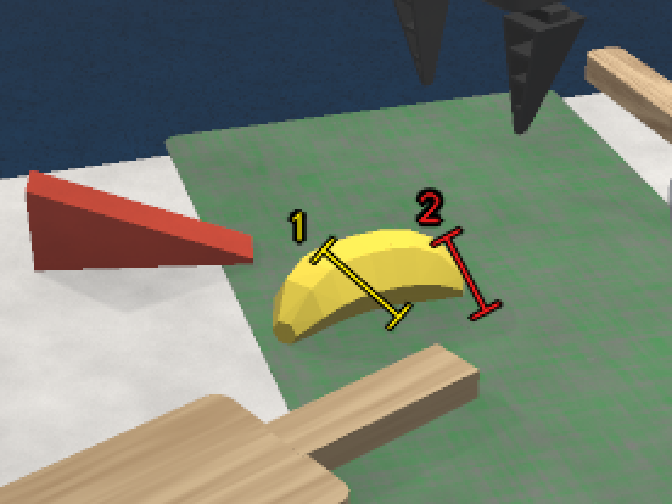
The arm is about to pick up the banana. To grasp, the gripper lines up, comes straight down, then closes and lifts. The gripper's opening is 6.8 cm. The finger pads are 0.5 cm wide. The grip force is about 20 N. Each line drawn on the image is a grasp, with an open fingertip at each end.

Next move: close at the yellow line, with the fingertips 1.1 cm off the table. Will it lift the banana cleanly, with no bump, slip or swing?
Yes
